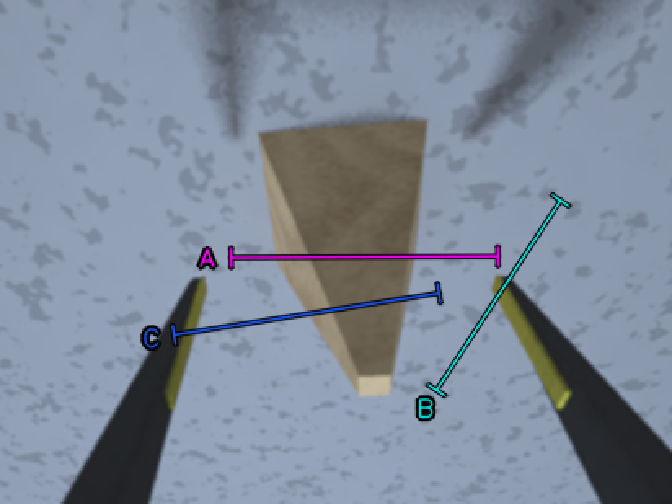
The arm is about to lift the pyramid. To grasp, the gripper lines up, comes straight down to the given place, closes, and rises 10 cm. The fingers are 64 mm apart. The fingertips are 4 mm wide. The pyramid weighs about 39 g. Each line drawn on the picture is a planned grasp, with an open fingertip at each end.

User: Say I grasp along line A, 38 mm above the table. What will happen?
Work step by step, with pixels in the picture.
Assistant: Open fingertips: [231, 257] and [497, 256]
Way in: clear.
The fingers overlap it by 28 mm from their tips.
Width at the pads: 25 mm
Once gripped, the pads press on it about 20° from head-on.
Weight: about 39 g
Center of mass: [349, 234], 6 mm horizontally from the middle of where it's gripped
The pads can hold that.
Answer: It's held firmly, and lifts cleanly.
